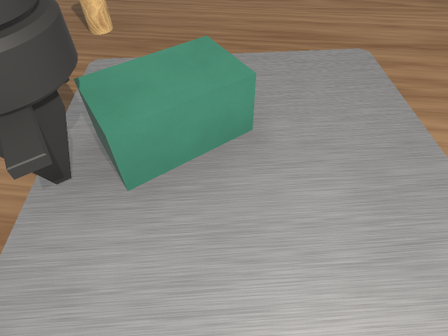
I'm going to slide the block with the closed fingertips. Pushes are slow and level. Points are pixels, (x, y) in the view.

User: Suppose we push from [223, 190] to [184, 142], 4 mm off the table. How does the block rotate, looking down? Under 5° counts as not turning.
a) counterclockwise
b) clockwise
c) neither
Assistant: c
